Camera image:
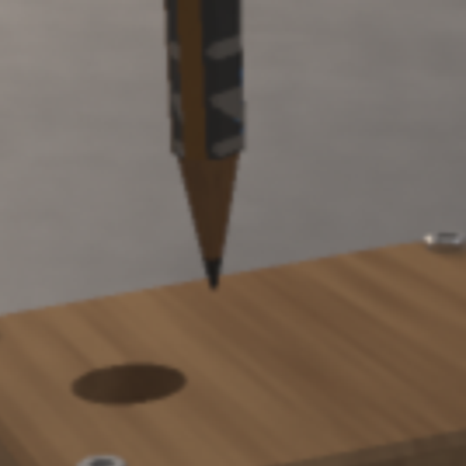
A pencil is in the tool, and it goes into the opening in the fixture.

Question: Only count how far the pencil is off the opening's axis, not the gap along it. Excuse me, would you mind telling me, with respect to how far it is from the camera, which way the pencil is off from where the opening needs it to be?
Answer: Too near the camera
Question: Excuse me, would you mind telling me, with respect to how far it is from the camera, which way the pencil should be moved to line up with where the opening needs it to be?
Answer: Farther from the camera
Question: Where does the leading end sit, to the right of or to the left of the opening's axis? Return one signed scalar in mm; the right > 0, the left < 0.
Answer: 9
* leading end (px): (213, 289)
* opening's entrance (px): (128, 383)
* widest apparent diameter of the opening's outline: 116 px
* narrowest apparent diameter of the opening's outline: 40 px
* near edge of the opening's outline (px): (128, 404)
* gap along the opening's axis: 11 mm
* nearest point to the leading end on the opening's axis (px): (122, 284)
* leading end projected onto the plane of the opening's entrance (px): (217, 390)
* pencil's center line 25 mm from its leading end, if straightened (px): (203, 36)
